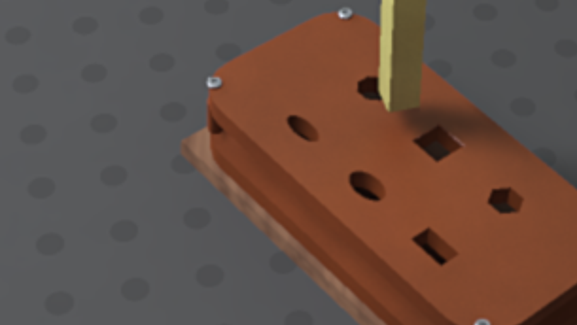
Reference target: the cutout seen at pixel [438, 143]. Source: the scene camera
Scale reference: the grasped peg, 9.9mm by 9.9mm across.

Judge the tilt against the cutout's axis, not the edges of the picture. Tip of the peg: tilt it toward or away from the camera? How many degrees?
Toward, 2°
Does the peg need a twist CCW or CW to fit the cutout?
It needs a 24° twist CCW.
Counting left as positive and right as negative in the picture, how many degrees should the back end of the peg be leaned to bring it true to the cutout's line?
-3°
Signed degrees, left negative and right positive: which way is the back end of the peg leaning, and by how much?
-3°
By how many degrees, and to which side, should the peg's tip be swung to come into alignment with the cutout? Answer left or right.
3 degrees, left
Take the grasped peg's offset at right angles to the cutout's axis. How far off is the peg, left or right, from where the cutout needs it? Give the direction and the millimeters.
13.8 mm left
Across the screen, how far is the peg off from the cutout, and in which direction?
13.8 mm to the left
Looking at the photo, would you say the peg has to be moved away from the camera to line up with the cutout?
No
